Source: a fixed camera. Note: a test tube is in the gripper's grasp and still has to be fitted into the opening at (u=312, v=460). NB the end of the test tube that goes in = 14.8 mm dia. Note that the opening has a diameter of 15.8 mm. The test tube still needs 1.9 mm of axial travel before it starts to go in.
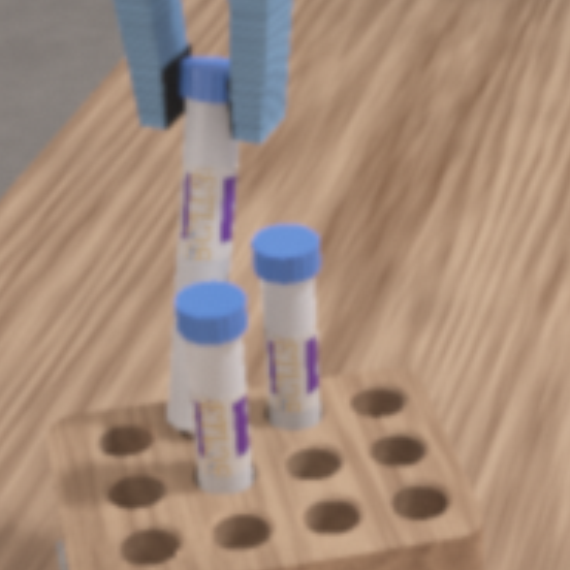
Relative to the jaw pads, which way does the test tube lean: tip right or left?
left
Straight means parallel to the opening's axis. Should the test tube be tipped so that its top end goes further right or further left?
left
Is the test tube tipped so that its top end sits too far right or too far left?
right
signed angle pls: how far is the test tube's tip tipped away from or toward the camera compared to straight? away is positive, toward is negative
-13°
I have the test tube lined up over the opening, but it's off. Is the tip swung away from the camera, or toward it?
Toward the camera.
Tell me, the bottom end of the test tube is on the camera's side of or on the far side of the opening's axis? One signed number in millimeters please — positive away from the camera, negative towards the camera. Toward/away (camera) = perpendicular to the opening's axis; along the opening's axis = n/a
19.8
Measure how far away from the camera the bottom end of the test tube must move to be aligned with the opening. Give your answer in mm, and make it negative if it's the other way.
-19.8
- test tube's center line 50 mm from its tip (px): x=204, y=255
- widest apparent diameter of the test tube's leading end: 47 px
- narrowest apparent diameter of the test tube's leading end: 18 px
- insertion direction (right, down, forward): [0.00, 0.80, 0.60]
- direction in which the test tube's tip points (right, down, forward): [-0.11, 0.91, 0.39]
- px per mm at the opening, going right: 3.6
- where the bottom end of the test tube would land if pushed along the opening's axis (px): x=193, y=428
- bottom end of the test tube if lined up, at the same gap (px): x=311, y=455
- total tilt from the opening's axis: 15 degrees
